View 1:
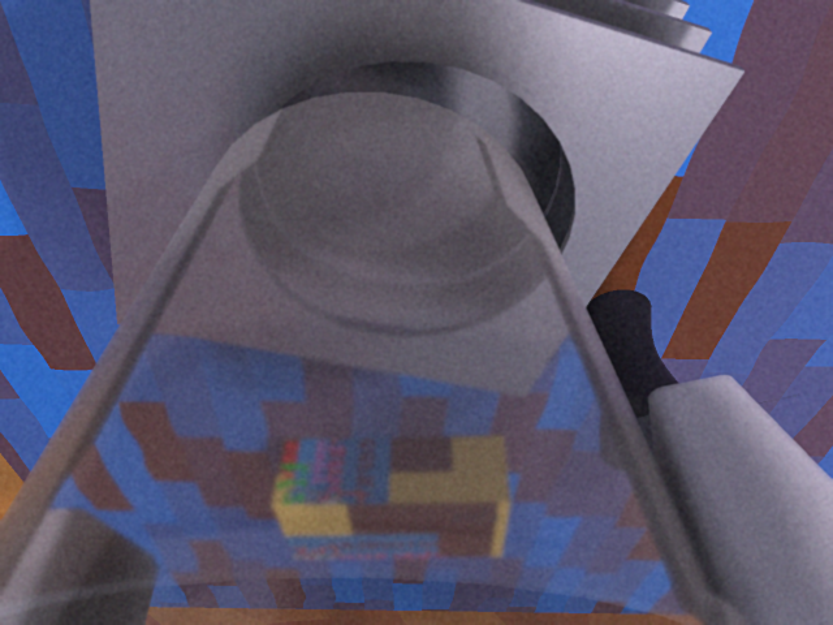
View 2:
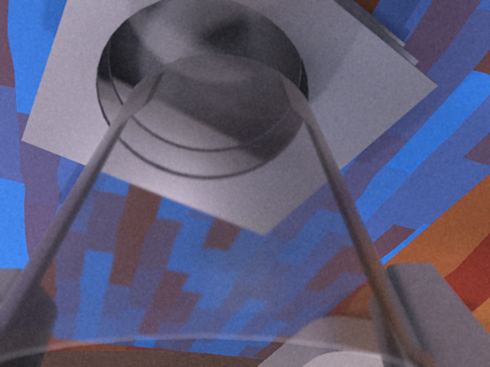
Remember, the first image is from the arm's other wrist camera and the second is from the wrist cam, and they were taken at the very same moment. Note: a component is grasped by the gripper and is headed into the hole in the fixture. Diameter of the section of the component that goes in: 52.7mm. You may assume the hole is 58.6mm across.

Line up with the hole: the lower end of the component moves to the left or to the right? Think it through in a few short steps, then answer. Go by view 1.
Leading end at (372, 249), hole at (407, 225)
Gap along the axis ≈ 11.5 mm
Pushed straight in, it lands at (375, 206)
Its miss has a component of 32.2 px to the left
Scale that way ≈ 5.74 px/mm
Offset = 32.2 / 5.74 = 5.6 mm
Final answer: right
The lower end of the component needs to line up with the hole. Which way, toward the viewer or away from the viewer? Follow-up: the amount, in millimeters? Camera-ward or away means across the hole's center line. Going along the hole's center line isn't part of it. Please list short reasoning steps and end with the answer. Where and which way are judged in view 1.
View 1: leading end at (372, 249), hole at (407, 225)
View 2: leading end at (219, 146), hole at (204, 106)
Let g be the gap along the axis, d the offset away from view 1's camera, and s the offset to the right in view 1
s ≈ -5.6 mm
In view 1 it looks 4.0 mm out along the axis: 0.61 g + 0.79 d + 0.03 s = 4.0
In view 2 it looks 10.4 mm out along the axis: 0.55 g - 0.81 d - 0.21 s = 10.4
Solving: g = 11.5 mm, d = -3.6 mm
Final answer: 3.6 mm away
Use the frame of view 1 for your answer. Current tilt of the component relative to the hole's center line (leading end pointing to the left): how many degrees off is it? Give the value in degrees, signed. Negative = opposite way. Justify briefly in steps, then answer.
Leading end at (372, 249)
50 mm back along its center line: (358, 561)
If it were straight, that would be at (348, 562)
The difference has a component of 9.2 px to the right
At about 9.77 px/mm, that's 9.2 / 9.77 = 0.9 mm
Its tail end leans asin(0.9 / 50) = 1° that way, so its leading end points to the left
Final answer: 1
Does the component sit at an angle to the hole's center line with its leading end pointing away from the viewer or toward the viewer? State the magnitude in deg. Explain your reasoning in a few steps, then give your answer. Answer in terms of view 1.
If it were straight, the component would be seen about 40° from end-on
It's seen about 40° from end-on
Its tail end leans 40 - 40 = 0°
Final answer: 0°
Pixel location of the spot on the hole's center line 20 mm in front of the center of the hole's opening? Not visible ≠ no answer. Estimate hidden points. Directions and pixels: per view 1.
(406, 304)
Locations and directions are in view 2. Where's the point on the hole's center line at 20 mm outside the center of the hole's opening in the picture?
(201, 152)
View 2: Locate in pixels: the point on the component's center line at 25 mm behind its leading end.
(215, 218)
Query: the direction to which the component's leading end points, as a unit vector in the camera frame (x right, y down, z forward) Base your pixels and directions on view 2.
[-0.02, -0.71, 0.70]
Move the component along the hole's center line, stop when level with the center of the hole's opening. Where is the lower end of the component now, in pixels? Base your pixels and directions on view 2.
(219, 121)
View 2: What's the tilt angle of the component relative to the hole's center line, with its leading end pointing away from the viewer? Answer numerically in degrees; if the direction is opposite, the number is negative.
0
